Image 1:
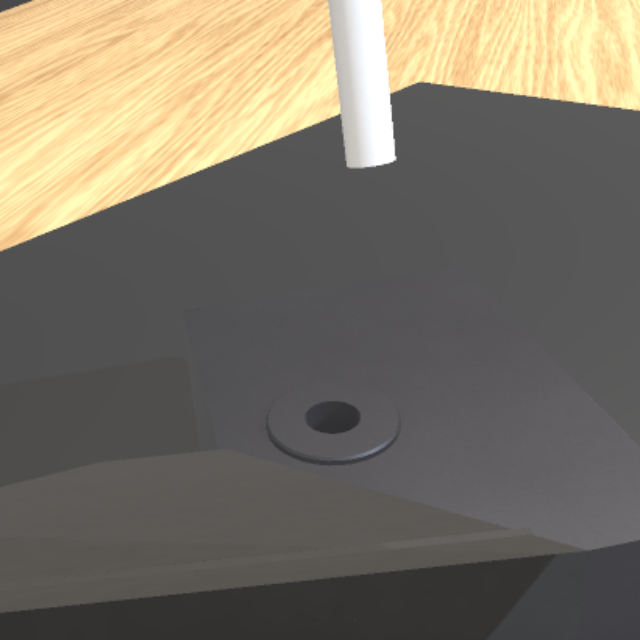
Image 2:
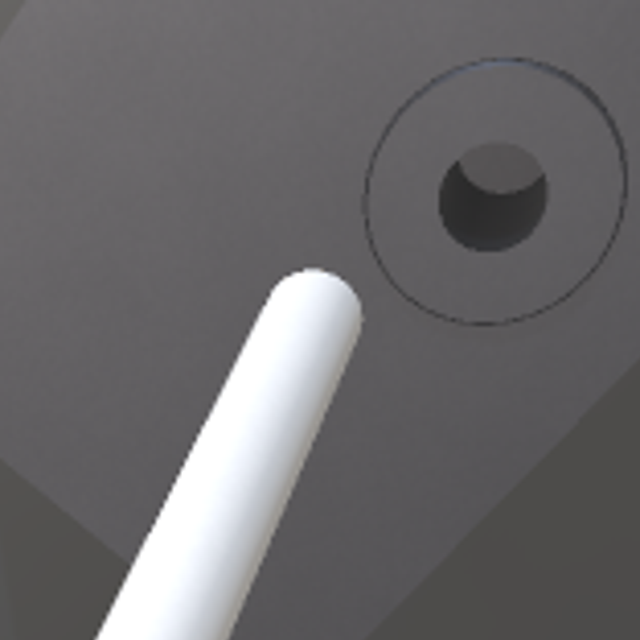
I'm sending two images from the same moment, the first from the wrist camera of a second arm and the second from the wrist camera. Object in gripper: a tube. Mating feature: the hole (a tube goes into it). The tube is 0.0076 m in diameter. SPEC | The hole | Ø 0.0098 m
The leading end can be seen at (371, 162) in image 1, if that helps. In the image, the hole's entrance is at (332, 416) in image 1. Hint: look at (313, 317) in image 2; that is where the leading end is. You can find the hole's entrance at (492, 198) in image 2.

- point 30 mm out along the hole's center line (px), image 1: (328, 261)
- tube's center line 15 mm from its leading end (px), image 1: (360, 61)
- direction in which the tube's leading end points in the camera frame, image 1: [0.16, 0.91, 0.37]
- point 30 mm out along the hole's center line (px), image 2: (471, 281)
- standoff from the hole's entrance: 42.6 mm
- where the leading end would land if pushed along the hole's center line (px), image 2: (369, 194)
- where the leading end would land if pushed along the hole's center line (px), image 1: (369, 388)
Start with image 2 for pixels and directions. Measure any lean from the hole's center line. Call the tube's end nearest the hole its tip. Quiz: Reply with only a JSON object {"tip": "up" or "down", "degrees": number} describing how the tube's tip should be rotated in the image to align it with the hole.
{"tip": "down", "degrees": 11}
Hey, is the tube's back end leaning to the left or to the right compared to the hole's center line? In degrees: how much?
4° left
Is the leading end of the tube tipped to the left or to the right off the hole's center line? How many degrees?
4° right
